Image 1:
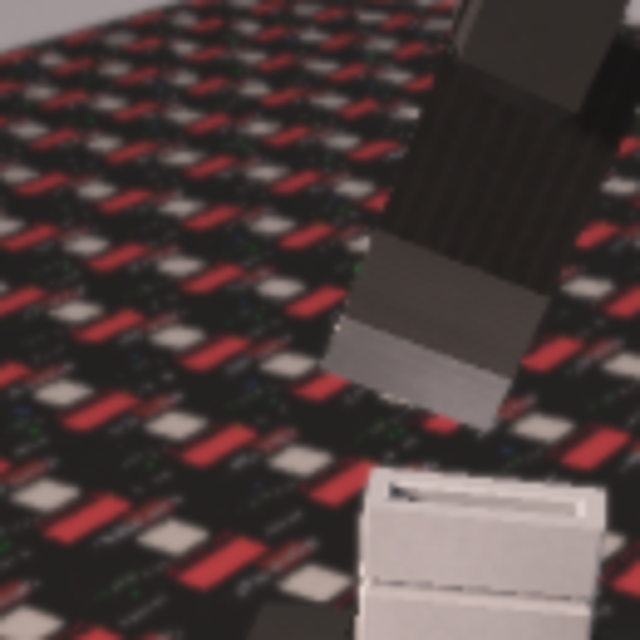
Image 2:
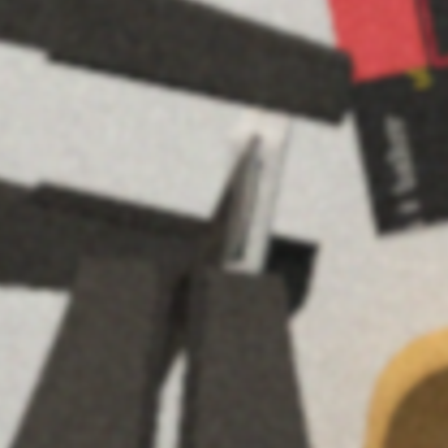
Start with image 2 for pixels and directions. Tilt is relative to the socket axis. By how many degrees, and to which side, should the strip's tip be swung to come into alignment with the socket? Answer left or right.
5.1 degrees, left

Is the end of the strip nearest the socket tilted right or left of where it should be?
right

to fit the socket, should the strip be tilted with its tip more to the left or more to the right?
left

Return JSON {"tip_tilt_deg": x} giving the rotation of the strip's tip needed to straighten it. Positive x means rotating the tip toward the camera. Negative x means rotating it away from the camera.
{"tip_tilt_deg": -17.5}

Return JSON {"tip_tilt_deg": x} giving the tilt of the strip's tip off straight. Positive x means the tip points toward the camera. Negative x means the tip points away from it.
{"tip_tilt_deg": 17.5}

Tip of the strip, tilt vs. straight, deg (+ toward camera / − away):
17.5°

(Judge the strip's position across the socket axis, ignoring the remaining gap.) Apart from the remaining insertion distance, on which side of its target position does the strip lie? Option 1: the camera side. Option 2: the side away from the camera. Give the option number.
1

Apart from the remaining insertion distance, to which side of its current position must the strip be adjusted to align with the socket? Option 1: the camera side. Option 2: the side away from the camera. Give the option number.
2
